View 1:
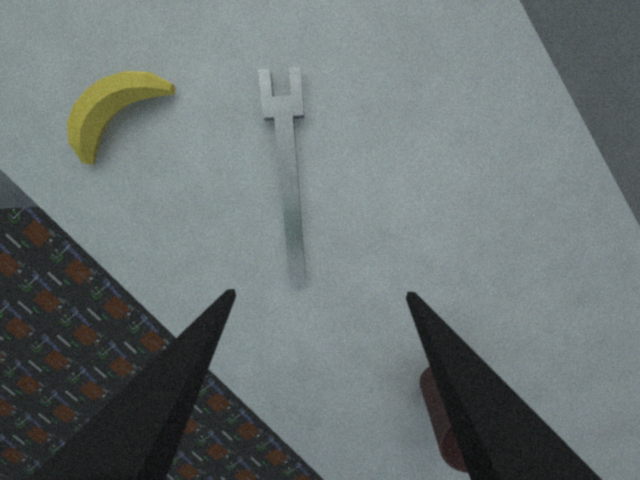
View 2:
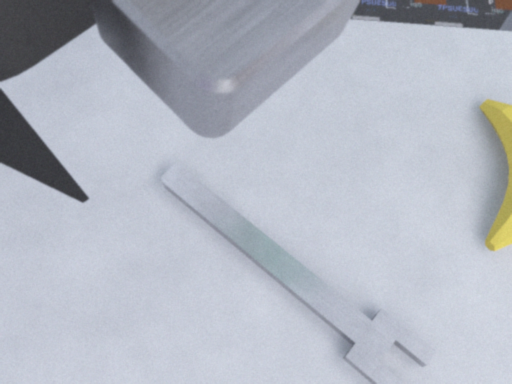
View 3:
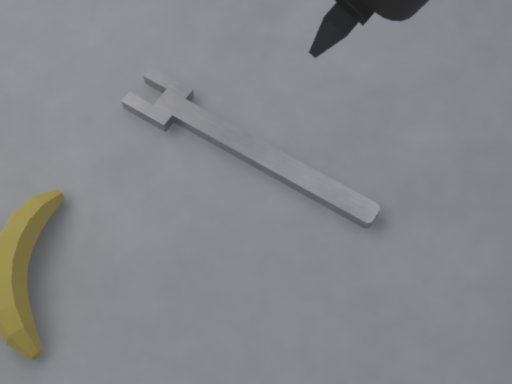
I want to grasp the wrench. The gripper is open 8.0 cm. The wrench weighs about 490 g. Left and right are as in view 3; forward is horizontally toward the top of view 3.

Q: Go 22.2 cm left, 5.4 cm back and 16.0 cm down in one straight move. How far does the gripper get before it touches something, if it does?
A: About 26.7 cm
